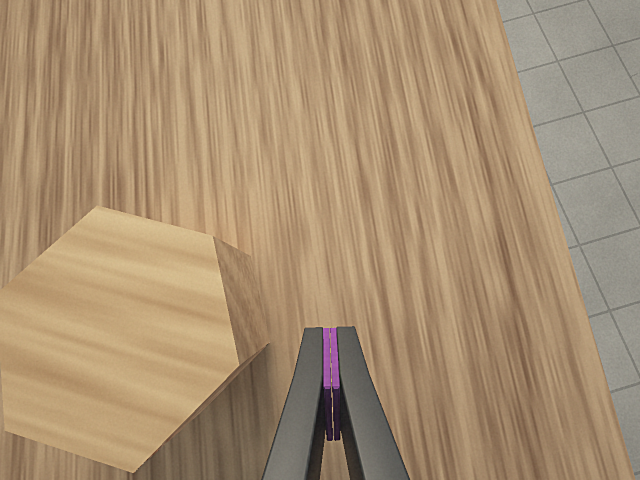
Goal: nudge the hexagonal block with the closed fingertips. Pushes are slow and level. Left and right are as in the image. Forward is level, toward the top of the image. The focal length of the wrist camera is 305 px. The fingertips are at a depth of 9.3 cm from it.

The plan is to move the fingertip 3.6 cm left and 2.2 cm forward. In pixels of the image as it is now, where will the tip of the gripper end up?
(216, 282)

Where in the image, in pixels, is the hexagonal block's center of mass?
(157, 322)

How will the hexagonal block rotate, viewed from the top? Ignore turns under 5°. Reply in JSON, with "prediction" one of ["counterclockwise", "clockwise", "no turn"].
{"prediction": "counterclockwise"}
